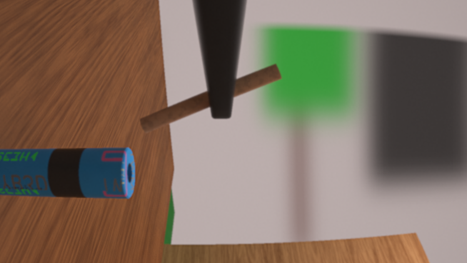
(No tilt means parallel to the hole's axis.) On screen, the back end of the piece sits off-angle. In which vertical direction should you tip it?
Down

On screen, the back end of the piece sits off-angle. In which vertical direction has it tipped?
Up

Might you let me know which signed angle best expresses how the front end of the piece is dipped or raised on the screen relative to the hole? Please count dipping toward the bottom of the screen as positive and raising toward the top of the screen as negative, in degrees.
+20°

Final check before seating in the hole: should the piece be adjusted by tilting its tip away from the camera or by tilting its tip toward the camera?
It should be adjusted by tilting its tip 7° toward the camera.

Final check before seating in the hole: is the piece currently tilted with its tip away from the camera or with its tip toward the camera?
It is tilted with its tip 7° away from the camera.

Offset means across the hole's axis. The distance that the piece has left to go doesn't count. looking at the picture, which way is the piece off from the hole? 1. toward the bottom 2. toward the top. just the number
2

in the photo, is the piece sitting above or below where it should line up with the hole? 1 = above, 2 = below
1

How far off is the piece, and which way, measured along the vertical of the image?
13.2 mm toward the top
